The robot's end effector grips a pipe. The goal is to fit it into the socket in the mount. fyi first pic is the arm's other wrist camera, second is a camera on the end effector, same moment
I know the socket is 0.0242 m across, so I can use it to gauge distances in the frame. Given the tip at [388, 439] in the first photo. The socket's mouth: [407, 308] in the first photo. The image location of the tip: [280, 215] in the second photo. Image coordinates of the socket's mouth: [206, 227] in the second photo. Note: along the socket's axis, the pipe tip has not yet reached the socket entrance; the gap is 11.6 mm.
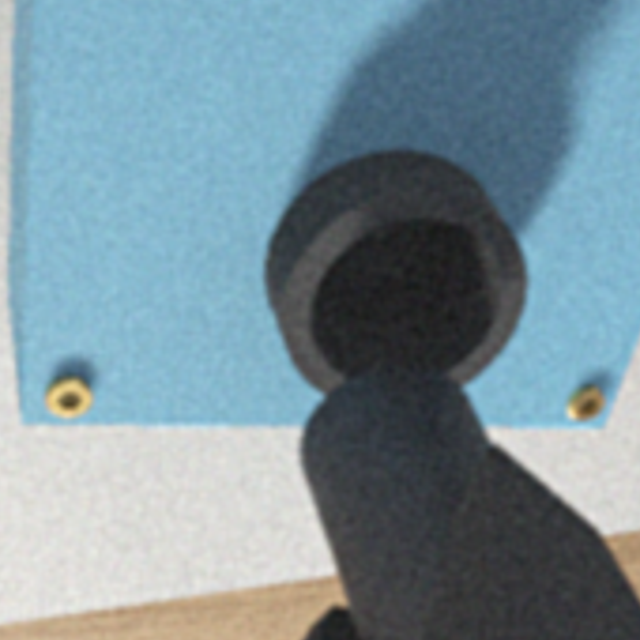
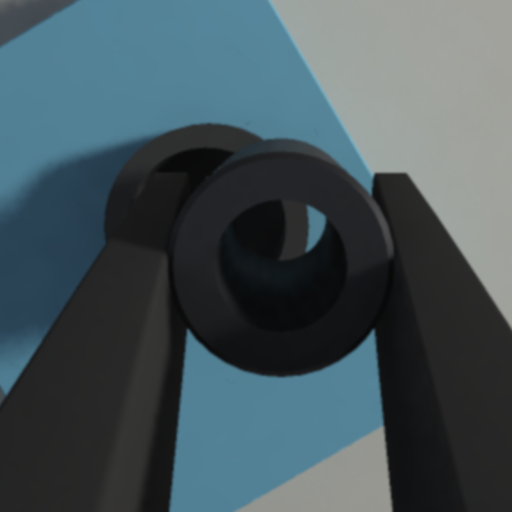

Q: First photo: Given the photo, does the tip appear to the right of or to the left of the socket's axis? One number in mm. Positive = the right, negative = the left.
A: -8.8
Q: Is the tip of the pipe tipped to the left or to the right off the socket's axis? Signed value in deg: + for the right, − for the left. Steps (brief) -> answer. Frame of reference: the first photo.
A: Tip at [388, 439]
20 mm back along its center line: [437, 554]
If it were straight, that would be at [437, 554]
The difference has a component of 0.0 px to the left
At about 9.22 px/mm, that's 0.0 / 9.22 = 0.0 mm
Its rear end leans asin(0.0 / 20) = 0° that way
=> 0
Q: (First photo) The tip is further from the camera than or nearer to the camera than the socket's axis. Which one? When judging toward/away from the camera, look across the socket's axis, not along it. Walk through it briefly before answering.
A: Tip at [388, 439], socket at [407, 308]
Gap along the axis ≈ 11.6 mm
Pushed straight in, it lands at [363, 382]
Its miss has a component of 49.2 px further from the camera
Scale that way ≈ 6.44 px/mm
Offset = 49.2 / 6.44 = 7.6 mm
=> Further
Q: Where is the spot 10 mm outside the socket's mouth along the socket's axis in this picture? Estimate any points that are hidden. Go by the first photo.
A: [431, 355]
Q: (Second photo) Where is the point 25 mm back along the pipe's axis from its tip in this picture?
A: [280, 235]
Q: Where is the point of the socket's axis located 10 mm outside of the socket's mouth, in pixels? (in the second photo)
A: [201, 234]
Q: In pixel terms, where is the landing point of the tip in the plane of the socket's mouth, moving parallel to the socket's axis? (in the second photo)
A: [280, 208]
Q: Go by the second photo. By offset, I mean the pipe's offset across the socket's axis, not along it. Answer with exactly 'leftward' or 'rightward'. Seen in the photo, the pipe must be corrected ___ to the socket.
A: leftward
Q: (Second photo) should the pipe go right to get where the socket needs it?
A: no
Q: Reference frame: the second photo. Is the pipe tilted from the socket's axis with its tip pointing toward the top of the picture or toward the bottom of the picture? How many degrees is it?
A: 0°
